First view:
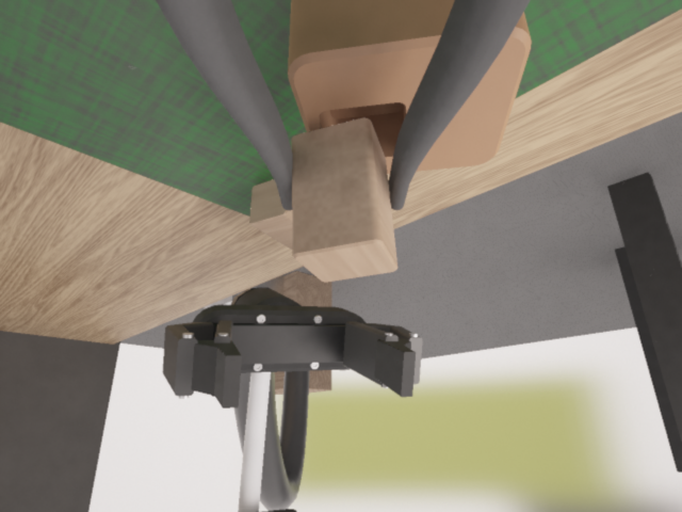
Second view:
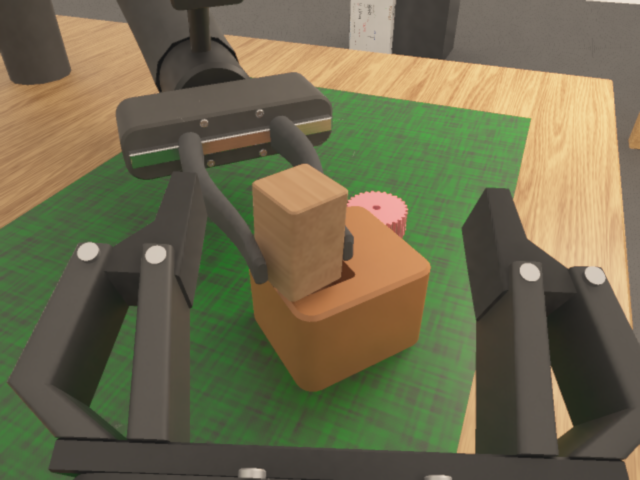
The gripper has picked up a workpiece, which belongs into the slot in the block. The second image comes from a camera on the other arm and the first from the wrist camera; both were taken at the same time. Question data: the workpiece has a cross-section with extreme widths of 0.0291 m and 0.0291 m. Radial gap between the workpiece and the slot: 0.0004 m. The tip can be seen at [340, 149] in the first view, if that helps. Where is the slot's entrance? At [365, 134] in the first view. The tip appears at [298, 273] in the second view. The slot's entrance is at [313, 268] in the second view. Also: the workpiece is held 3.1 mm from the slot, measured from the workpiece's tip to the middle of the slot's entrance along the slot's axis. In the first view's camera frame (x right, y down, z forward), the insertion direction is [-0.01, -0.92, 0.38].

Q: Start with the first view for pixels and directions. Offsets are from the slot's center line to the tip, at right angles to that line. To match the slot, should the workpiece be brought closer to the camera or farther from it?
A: Closer
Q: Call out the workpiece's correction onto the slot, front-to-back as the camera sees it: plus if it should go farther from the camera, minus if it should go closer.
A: -3.7 mm
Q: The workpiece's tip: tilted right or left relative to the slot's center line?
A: left
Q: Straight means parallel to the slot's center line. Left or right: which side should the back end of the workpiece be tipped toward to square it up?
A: Left
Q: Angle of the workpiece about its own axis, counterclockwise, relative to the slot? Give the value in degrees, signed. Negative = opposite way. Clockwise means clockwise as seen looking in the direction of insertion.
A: 9
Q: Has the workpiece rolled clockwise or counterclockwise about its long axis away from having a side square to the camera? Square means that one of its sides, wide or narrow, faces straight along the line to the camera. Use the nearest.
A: counterclockwise
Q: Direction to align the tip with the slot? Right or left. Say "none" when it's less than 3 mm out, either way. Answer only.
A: right
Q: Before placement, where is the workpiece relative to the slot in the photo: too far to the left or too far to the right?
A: It's too far to the left.
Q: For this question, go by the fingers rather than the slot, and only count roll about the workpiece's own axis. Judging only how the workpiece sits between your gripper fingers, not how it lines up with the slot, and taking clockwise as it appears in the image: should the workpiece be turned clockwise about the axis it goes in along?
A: Yes
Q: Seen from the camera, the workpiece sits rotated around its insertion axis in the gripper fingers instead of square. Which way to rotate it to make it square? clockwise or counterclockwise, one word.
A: clockwise
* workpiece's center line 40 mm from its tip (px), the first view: [347, 247]
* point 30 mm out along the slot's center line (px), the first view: [368, 206]
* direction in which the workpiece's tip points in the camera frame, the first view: [-0.05, -0.93, 0.37]
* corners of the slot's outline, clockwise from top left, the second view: [271, 260], [325, 241], [357, 275], [300, 298]
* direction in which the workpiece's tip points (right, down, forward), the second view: [-0.03, 0.81, 0.59]
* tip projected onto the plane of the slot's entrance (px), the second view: [298, 278]
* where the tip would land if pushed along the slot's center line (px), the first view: [340, 142]
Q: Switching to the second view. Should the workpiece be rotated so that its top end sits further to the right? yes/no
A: no
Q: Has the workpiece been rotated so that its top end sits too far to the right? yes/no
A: yes
